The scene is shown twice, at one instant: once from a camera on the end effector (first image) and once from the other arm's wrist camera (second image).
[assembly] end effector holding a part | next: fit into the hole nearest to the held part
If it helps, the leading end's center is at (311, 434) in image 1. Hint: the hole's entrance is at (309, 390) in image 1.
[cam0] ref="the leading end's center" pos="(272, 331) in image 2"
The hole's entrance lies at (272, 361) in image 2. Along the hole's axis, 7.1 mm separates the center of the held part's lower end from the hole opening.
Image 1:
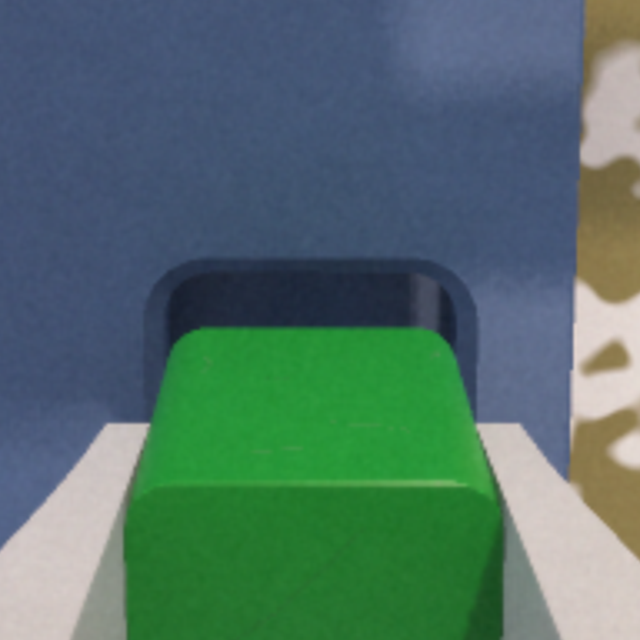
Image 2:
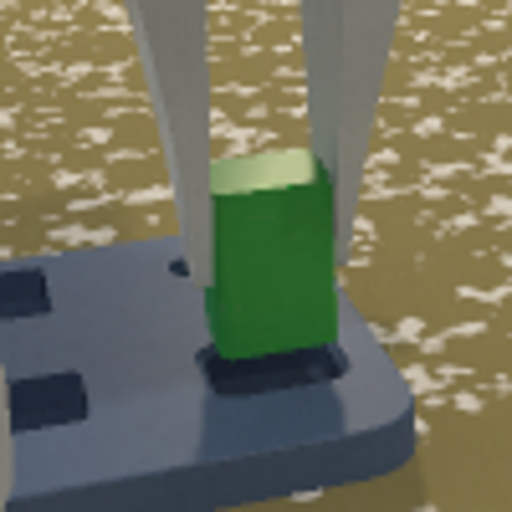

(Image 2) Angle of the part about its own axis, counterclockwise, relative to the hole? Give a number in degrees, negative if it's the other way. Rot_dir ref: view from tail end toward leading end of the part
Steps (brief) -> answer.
Across its leading end, its midline runs from (213, 341) to (329, 321)
Matched to the hole, that would run from (213, 341) to (329, 321)
So it's rolled about 0°
Answer: 0

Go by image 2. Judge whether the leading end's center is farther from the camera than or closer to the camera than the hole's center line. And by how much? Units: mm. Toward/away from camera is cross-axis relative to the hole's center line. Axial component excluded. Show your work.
Image 2: leading end at (272, 331), hole at (272, 361)
Image 1: leading end at (311, 434), hole at (309, 390)
Let g be the gap along the axis, d the offset away from image 2's camera, and s the offset to the right in image 2
s ≈ 0.4 mm
In image 2 it looks 5.6 mm out along the axis: 0.88 g + 0.47 d = 5.6
In image 1 it looks 3.5 mm out along the axis: 0.32 g - 0.93 d + 0.2 s = 3.5
Solving: g = 7.0 mm, d = -1.3 mm
Answer: Closer, 1.3 mm
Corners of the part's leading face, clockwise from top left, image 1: (167, 327), (456, 327), (453, 539), (171, 539)
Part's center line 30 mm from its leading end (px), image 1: (313, 602)
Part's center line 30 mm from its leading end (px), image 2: (262, 184)
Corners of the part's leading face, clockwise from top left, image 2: (203, 321), (317, 302), (342, 341), (223, 362)
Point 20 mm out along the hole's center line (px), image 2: (265, 266)
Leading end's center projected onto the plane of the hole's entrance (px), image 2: (274, 364)
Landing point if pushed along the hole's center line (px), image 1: (311, 405)

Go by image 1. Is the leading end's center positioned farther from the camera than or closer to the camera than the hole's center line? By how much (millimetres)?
Farther, 1.3 mm
